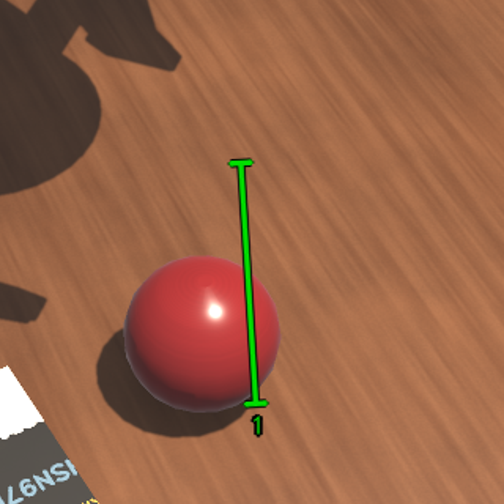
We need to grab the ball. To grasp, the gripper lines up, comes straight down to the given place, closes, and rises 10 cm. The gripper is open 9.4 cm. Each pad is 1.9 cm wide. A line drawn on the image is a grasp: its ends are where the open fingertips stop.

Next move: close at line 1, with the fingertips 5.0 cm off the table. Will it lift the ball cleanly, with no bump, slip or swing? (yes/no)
no
